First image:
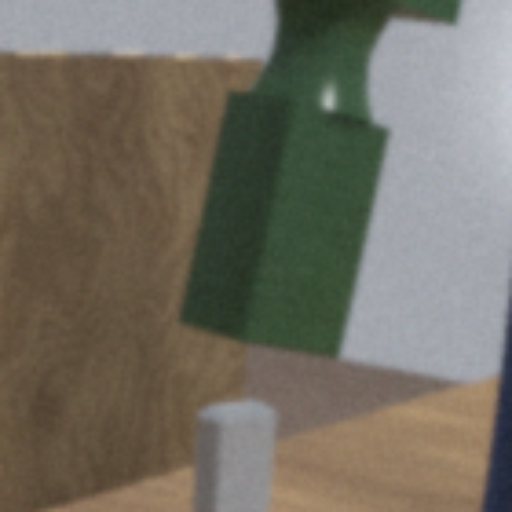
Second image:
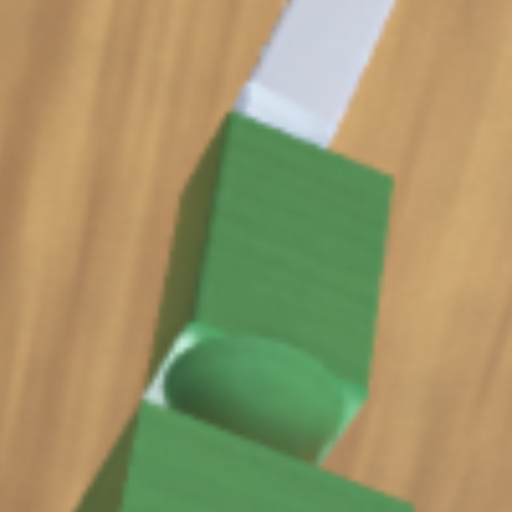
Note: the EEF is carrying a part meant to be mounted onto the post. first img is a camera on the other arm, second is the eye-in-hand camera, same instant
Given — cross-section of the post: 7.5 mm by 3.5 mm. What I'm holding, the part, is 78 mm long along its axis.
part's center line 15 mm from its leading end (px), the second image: (264, 328)
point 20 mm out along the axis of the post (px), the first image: (251, 188)
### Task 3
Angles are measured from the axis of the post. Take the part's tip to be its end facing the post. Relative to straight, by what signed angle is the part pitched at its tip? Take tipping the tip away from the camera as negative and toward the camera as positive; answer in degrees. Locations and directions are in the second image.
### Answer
+3°
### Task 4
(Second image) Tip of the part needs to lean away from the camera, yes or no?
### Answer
Yes
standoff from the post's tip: 5.8 mm
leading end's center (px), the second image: (286, 185)
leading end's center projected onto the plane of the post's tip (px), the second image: (307, 141)
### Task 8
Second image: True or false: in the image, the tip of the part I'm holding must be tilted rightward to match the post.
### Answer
True
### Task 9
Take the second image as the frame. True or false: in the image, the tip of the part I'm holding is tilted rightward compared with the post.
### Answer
False
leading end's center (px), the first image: (259, 341)
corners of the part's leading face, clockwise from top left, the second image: (229, 105), (398, 175), (341, 261), (178, 194)
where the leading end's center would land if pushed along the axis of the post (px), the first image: (254, 402)
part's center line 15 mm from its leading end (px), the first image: (294, 183)
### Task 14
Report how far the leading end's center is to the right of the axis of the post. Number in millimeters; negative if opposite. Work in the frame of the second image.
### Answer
2.2
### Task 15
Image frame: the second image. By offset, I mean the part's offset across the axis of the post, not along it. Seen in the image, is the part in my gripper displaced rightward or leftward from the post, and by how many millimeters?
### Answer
Rightward, 2.2 mm
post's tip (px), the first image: (237, 405)
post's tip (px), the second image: (280, 127)
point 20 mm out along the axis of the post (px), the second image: (205, 284)
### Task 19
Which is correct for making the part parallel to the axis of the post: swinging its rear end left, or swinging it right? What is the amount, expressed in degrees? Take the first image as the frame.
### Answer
9° left
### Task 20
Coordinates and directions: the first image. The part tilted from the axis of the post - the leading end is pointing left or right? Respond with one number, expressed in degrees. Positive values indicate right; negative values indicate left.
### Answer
-9
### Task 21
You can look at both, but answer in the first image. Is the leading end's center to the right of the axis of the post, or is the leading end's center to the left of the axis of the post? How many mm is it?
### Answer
1.6 mm right
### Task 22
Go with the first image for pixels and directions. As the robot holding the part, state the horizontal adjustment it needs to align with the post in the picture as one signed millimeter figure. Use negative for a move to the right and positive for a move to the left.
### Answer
+1.6 mm
